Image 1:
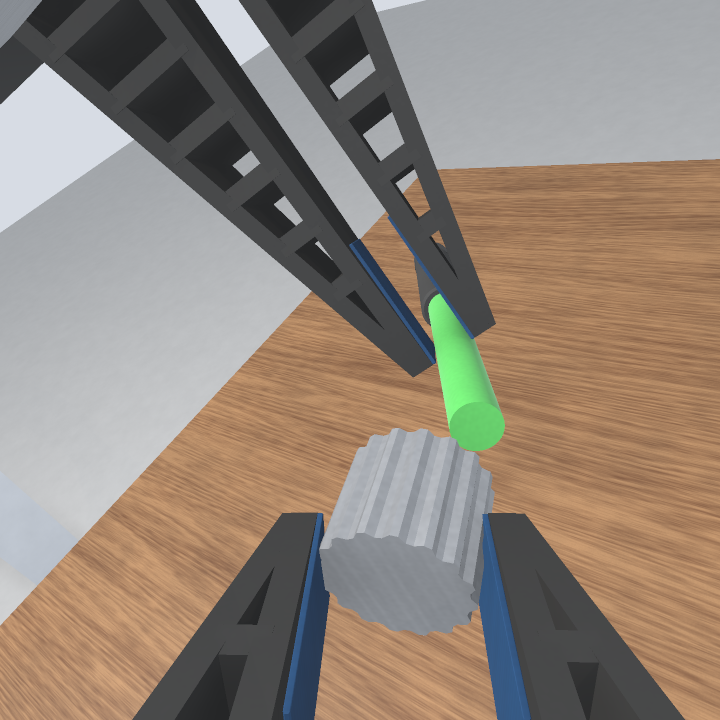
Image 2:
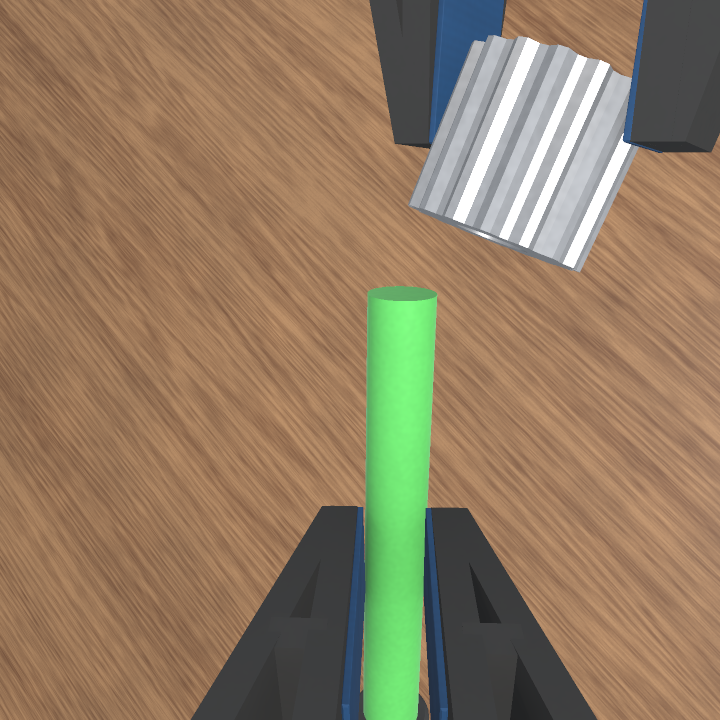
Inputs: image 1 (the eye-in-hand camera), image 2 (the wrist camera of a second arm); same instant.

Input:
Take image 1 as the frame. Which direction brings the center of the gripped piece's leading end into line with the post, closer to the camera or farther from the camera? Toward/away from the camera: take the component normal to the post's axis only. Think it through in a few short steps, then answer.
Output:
Image 1: leading end at [422, 480], post at [476, 426]
Image 2: leading end at [491, 238], post at [402, 293]
Let g be the gap along the axis, d the offset away from image 1's camera, and s the offset to the right in image 1
s ≈ -9.0 mm
In image 1 it looks 5.5 mm out along the axis: 0.47 g + 0.88 d + 0.09 s = 5.5
In image 2 it looks 6.3 mm out along the axis: 0.98 g + 0.2 d + 0.09 s = 6.3
Solving: g = 6.5 mm, d = 3.7 mm
So: Closer
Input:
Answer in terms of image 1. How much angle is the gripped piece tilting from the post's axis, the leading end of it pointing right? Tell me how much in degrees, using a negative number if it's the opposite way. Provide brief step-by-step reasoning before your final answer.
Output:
Leading end at [422, 480]
10 mm back along its center line: [406, 537]
If it were straight, that would be at [425, 522]
The difference has a component of 21.4 px left
At about 7.77 px/mm, that's 21.4 / 7.77 = 2.8 mm
Its rear end leans asin(2.8 / 10) = 16° that way, so its leading end points right
So: +16
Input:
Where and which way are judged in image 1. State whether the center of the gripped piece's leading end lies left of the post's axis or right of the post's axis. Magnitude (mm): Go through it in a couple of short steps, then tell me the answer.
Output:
Leading end at [422, 480], post at [476, 426]
Gap along the axis ≈ 6.5 mm
Pushed straight on, it lands at [420, 457]
Its miss has a component of 60.8 px left
Scale that way ≈ 6.73 px/mm
Offset = 60.8 / 6.73 = 9.0 mm
So: Left, 9.0 mm
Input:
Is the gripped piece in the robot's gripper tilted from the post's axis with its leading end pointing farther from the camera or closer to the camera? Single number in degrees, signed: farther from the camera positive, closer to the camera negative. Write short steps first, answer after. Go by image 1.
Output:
Leading end at [422, 480]
10 mm back along its center line: [406, 537]
If it were straight, that would be at [425, 522]
The difference has a component of 16.0 px farther from the camera
At about 6.56 px/mm, that's 16.0 / 6.56 = 2.4 mm
Its rear end leans asin(2.4 / 10) = 14° that way, so its leading end points closer to the camera
So: -14
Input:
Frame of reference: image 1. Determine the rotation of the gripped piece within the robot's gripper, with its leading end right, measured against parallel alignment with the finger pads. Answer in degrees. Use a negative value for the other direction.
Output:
+14
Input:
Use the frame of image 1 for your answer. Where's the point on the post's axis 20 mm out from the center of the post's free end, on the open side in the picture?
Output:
[497, 504]
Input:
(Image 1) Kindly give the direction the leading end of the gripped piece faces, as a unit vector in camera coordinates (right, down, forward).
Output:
[0.28, -0.60, 0.75]
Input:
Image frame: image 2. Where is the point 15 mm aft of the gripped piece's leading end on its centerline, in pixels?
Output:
[549, 104]
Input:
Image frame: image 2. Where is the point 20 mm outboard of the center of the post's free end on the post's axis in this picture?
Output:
[407, 108]
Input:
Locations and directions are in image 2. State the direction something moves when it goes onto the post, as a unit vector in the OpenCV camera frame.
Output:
[0.00, 0.95, 0.32]
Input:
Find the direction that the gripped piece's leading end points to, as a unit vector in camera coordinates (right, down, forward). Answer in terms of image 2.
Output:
[-0.36, 0.91, 0.22]
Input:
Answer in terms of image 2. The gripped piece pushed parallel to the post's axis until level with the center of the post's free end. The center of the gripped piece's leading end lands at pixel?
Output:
[487, 295]
